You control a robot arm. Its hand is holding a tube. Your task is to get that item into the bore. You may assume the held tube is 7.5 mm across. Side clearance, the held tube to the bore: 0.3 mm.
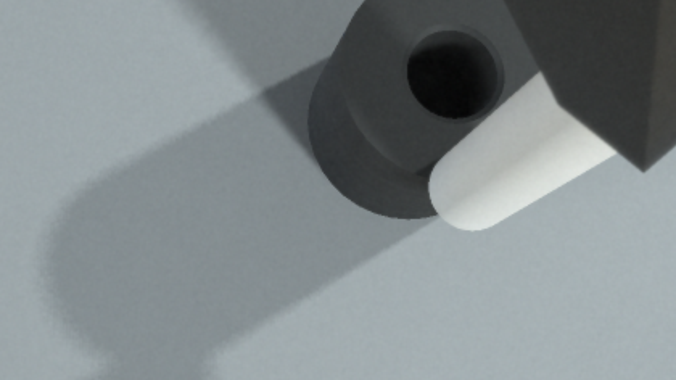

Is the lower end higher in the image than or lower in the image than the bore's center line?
Lower
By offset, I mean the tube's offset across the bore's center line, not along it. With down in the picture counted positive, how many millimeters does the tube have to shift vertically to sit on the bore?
-10.4 mm
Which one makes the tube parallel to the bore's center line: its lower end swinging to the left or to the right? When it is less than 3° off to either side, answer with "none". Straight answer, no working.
none
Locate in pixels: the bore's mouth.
(453, 73)
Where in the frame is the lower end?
(471, 188)
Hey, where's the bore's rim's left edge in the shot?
(408, 68)
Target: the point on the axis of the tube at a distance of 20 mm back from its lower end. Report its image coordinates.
(527, 148)
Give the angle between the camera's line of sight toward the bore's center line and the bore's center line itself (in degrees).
17.6
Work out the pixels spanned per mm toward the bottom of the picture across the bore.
10.9
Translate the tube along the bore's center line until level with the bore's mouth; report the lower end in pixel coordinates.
(471, 189)
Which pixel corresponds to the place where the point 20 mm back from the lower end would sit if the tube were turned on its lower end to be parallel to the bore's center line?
(527, 148)
